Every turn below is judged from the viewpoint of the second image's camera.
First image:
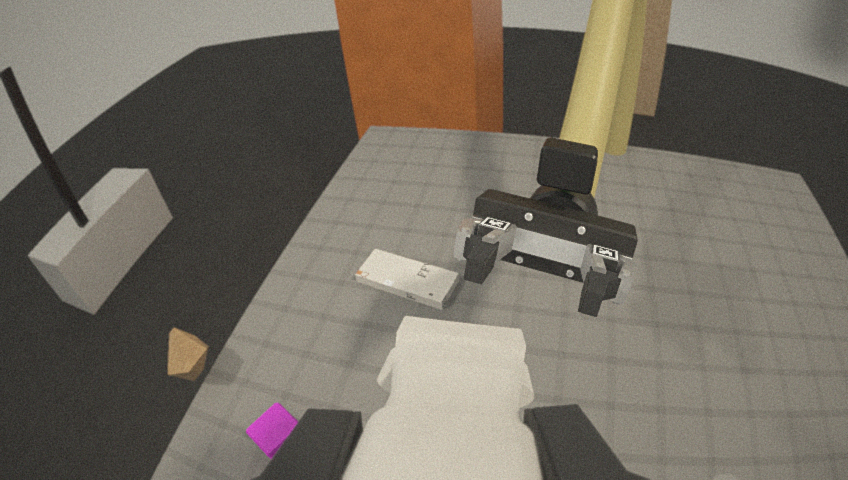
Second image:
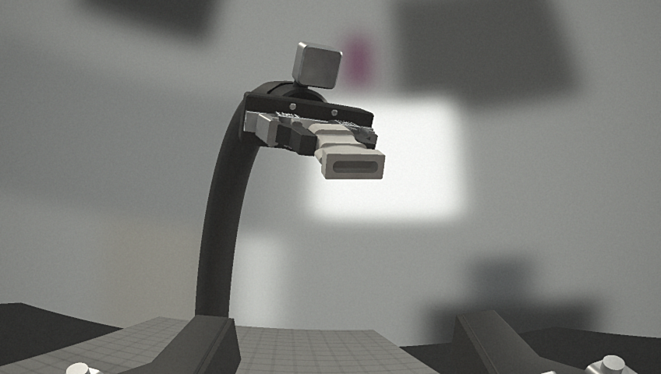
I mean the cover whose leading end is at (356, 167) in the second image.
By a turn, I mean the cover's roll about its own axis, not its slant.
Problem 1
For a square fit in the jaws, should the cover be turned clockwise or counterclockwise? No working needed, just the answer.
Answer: Clockwise

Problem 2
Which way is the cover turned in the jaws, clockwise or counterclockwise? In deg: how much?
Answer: 7° counterclockwise
